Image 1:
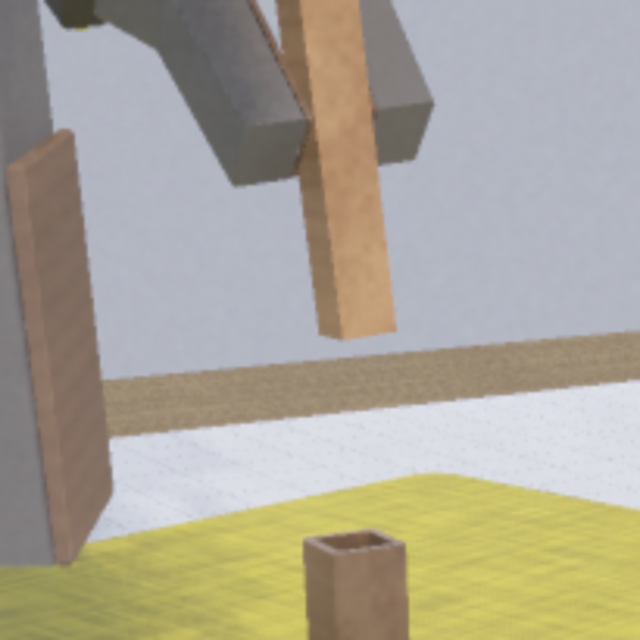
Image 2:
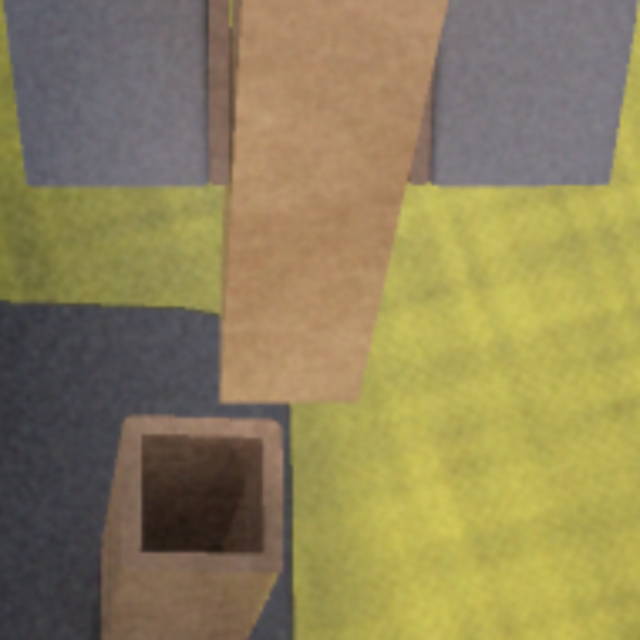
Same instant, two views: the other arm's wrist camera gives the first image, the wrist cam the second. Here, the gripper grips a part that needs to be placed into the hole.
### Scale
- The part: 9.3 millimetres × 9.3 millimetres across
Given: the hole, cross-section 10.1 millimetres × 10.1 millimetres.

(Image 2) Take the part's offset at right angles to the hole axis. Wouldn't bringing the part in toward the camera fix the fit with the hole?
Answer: Yes
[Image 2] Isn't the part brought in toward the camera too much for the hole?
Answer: No
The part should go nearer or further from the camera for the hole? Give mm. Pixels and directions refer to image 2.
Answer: Nearer, 1.9 mm.
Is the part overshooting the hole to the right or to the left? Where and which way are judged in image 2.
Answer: right
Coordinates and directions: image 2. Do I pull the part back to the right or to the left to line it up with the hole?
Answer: left
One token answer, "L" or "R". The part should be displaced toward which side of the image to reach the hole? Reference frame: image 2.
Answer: L
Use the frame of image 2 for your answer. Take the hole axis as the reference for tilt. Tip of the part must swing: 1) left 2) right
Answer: 1
